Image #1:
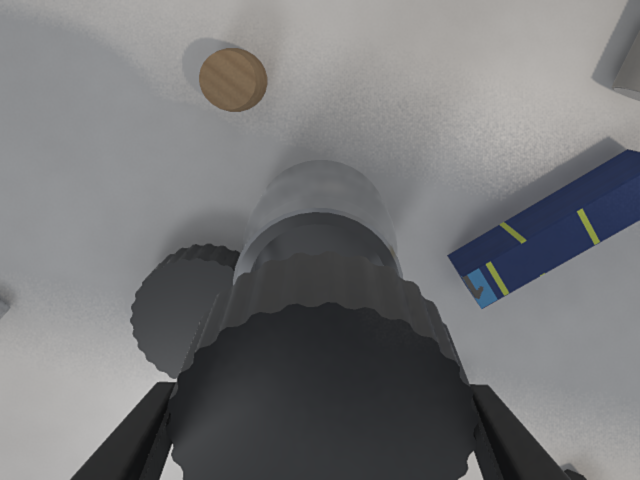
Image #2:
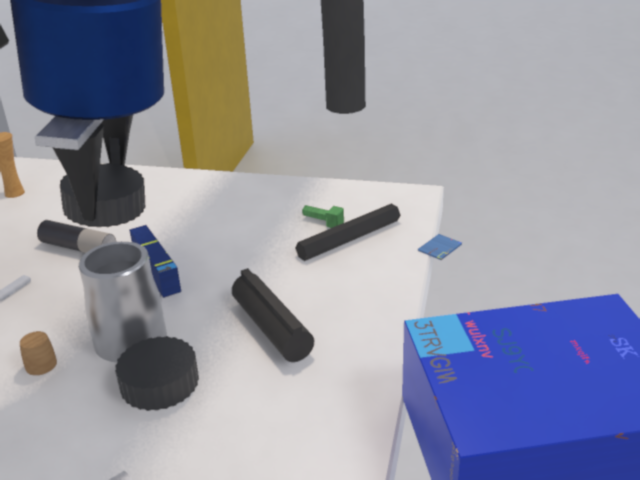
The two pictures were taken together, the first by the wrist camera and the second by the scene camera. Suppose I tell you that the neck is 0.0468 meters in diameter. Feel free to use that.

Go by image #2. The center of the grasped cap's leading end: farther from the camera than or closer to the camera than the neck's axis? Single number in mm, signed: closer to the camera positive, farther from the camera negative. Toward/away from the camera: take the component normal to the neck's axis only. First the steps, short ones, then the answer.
Image #2: leading end at (104, 207), neck at (113, 258)
Image #1: leading end at (322, 370), neck at (318, 292)
Let g be the gap along the axis, d the offset away from image #2's camera, and s the offset to the right in image #2
s ≈ 1.7 mm
In image #2 it looks 34.1 mm out along the axis: 0.86 g + 0.51 d = 34.1
In image #1 it looks 1.5 mm across the axis (right is positive): 0.9 d + 0.43 s = 1.5
Solving: g = 39.1 mm, d = 0.9 mm
Answer: -0.9
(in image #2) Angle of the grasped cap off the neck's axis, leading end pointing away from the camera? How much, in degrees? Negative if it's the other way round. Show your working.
If it were straight, the grasped cap would be seen about 63° from end-on
It's seen about 61° from end-on
Its rear end leans 63 - 61 = 2° closer to the camera, so its leading end points farther from the camera
Answer: 2
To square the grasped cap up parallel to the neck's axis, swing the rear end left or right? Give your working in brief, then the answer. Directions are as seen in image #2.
Leading end at (104, 207)
10 mm back along its center line: (103, 193)
If it were straight, that would be at (101, 193)
The difference has a component of 1.7 px right
At about 1.6 px/mm, that's 1.7 / 1.6 = 1.1 mm
Its rear end leans asin(1.1 / 10) = 6° that way, so its leading end points left
Answer: Left
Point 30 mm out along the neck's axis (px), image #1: (315, 344)
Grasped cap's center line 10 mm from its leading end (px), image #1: (322, 403)
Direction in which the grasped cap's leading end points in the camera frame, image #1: [0.01, -0.39, 0.92]
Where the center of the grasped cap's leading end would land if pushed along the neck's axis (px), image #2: (115, 257)
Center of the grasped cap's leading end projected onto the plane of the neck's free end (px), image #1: (323, 296)
